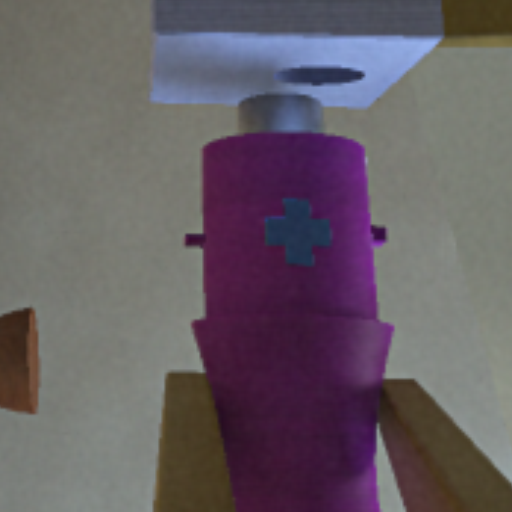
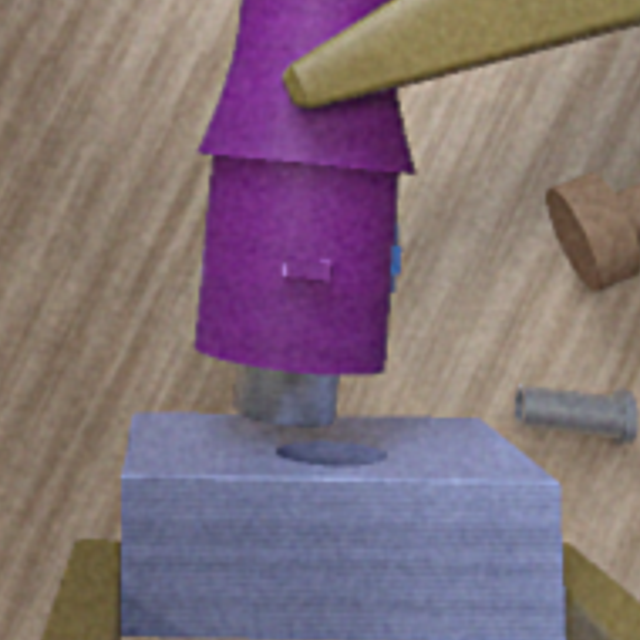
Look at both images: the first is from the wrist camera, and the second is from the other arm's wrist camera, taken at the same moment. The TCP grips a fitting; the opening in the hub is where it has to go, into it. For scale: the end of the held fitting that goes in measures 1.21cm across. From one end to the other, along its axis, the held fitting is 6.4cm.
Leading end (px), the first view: [279, 104]
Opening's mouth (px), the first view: [318, 76]
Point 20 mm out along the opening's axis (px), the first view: [325, 226]
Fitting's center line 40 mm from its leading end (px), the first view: [295, 416]
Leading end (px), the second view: [284, 416]
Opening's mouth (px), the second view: [331, 453]
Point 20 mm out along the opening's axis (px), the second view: [330, 272]
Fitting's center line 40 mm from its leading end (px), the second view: [312, 75]
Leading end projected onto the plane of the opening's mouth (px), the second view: [284, 443]
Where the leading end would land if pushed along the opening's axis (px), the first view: [278, 82]
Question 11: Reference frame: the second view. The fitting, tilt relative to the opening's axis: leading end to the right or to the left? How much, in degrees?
Left, 5 degrees
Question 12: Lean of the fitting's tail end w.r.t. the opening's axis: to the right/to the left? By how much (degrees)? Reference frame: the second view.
Right, 5 degrees
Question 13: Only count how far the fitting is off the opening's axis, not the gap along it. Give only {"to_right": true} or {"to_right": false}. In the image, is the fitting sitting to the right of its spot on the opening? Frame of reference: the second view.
{"to_right": false}
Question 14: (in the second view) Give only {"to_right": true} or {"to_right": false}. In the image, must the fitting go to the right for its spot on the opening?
{"to_right": true}
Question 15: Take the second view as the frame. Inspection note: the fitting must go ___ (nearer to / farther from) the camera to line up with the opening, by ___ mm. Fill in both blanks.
Nearer to, 4.4 mm
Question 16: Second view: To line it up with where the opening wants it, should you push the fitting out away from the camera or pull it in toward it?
Pull in
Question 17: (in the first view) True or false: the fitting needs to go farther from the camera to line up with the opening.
False
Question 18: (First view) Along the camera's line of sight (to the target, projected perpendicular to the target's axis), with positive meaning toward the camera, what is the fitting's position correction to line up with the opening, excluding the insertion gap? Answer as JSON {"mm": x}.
{"mm": 4.1}
